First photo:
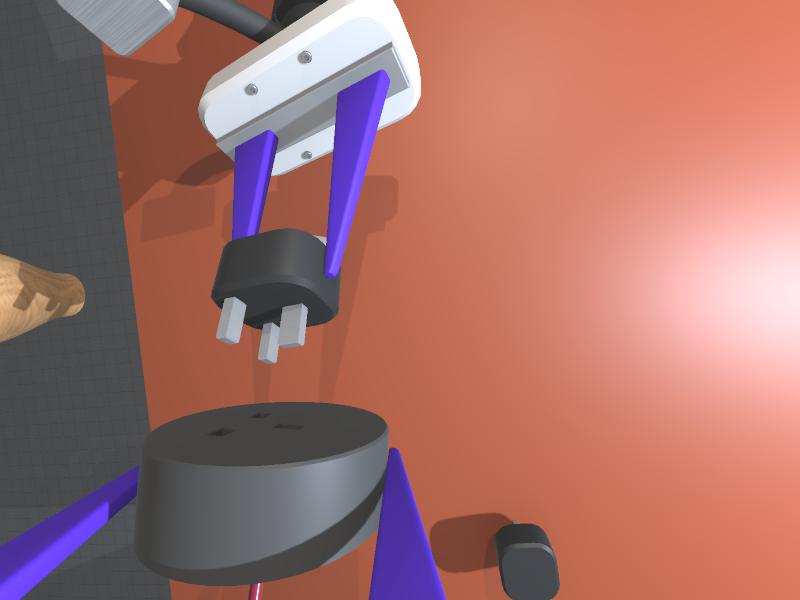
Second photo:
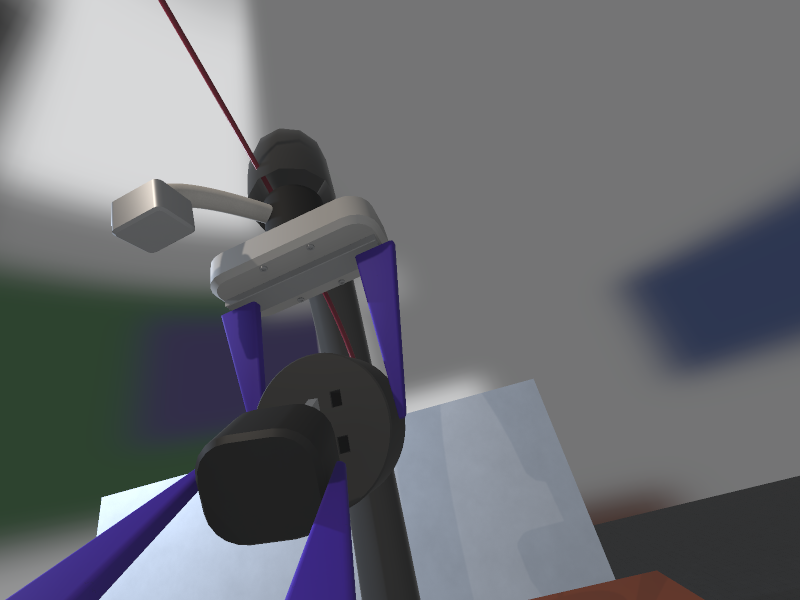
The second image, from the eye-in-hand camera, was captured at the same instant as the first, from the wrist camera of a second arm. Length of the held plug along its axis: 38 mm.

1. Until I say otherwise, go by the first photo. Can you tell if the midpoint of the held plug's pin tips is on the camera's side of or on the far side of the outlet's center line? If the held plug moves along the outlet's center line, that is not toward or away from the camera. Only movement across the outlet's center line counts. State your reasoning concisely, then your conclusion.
The first photo: leading end at x=271, y=348, outlet at x=269, y=424
The second photo: leading end at x=297, y=433, outlet at x=322, y=425
Let g be the gap along the axis, d the offset away from the first photo's camera, and s the offset to the right in the first photo
s ≈ -0.6 mm
In the first photo it looks 25.4 mm out along the axis: 0.97 g + 0.25 d = 25.4
In the second photo it looks 1.3 mm across the axis (down is positive): 0.85 d + 0.53 s = 1.3
Solving: g = 25.7 mm, d = 1.9 mm
Answer: far side
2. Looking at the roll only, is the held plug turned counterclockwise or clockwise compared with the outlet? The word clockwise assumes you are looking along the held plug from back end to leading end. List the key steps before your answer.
Across its leading end, its midline runs from x=243, y=352 to x=301, y=343
Matched to the outlet, that would run from x=241, y=351 to x=302, y=345
So it's rolled about 7° clockwise
Answer: clockwise
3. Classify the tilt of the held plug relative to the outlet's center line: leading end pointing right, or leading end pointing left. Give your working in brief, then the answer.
Leading end at x=271, y=348
30 mm back along its center line: x=282, y=277
If it were straight, that would be at x=276, y=264
The difference has a component of 6.8 px right
At about 2.81 px/mm, that's 6.8 / 2.81 = 2.4 mm
Its back end leans asin(2.4 / 30) = 5° that way, so its leading end points left
Answer: left
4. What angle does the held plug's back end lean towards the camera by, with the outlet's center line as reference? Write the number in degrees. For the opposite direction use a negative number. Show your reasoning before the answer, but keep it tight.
If it were straight, the held plug would be seen about 87° from end-on
It's seen about 111° from end-on
Its back end leans 111 - 87 = 24° away from the camera, so its leading end points towards the camera
Answer: -24
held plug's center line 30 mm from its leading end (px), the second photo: x=269, y=476
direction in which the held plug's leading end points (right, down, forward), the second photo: [0.03, -0.10, 0.99]
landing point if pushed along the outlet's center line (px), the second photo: x=325, y=427
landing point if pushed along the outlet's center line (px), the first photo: x=267, y=423
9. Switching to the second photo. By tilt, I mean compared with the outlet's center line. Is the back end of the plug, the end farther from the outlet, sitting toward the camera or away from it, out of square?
Toward the camera
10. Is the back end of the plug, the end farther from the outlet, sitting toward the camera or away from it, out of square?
Toward the camera
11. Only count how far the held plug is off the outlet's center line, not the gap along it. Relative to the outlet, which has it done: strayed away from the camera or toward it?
toward
